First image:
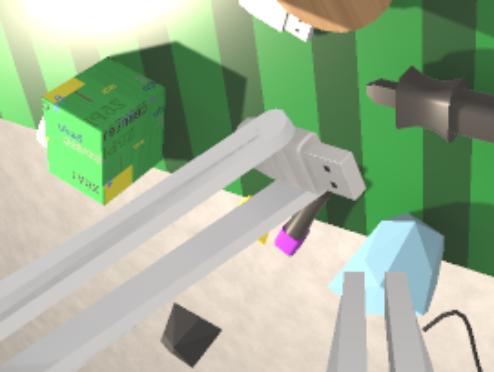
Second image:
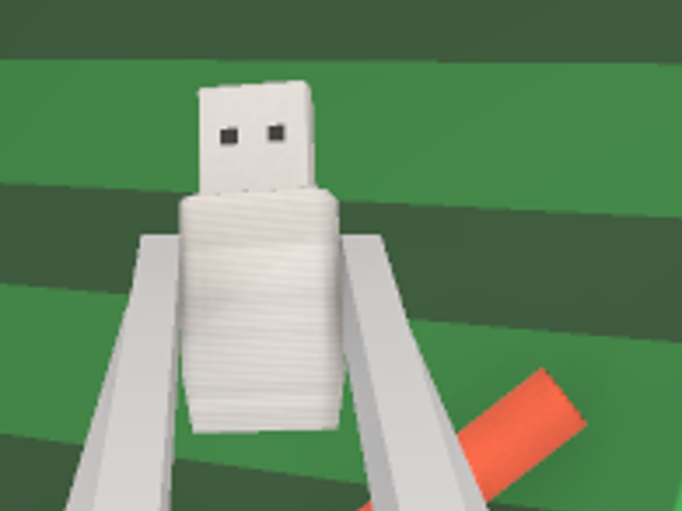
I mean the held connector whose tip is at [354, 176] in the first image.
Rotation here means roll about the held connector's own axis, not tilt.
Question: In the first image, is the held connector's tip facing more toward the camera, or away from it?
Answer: toward

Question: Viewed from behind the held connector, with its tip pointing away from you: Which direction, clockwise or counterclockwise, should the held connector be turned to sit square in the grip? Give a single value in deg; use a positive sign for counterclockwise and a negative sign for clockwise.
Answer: -13

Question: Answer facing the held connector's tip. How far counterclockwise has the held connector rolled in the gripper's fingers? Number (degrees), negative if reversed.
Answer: -13

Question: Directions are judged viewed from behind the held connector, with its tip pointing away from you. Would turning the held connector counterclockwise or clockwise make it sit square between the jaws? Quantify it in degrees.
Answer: 13 degrees clockwise
